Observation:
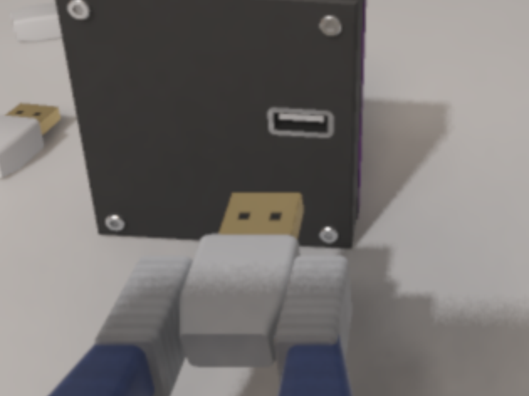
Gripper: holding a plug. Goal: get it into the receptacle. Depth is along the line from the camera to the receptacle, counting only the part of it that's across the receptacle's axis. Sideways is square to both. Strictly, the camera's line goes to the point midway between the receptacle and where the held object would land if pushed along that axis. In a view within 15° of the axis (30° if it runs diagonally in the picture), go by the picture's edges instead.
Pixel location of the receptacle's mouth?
(300, 122)
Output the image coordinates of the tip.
(268, 201)
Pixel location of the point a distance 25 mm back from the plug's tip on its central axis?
(234, 324)
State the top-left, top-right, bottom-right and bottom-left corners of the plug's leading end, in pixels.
(232, 191), (301, 192), (303, 210), (236, 210)
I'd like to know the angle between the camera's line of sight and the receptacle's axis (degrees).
32 degrees
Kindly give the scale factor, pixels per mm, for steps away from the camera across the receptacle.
3.8
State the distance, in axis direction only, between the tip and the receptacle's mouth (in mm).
34 mm
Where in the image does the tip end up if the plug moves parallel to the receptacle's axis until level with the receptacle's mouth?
(301, 107)
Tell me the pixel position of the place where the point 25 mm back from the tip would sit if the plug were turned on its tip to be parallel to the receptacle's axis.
(231, 307)
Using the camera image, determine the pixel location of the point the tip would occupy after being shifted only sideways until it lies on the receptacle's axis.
(268, 218)
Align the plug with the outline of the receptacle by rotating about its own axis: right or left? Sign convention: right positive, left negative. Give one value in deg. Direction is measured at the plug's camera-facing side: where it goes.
4
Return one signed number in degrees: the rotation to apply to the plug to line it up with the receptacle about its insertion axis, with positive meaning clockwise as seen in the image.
4
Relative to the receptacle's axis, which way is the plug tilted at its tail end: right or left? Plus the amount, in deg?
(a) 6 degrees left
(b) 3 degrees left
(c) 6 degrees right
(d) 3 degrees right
d
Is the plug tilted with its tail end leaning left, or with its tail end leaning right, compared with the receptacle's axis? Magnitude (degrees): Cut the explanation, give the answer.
right, 3 degrees
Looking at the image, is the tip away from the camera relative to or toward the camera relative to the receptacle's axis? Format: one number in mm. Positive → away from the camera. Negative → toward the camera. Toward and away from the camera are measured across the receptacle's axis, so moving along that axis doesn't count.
-4
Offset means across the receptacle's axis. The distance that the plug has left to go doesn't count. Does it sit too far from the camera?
No.
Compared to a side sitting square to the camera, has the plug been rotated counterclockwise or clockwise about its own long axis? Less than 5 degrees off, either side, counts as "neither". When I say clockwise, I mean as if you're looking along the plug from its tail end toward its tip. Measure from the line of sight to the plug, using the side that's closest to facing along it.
counterclockwise
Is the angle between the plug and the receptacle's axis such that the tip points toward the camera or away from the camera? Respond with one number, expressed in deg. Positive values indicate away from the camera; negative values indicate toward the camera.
-8
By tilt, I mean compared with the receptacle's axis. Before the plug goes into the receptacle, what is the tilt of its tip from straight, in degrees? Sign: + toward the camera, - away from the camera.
+8°
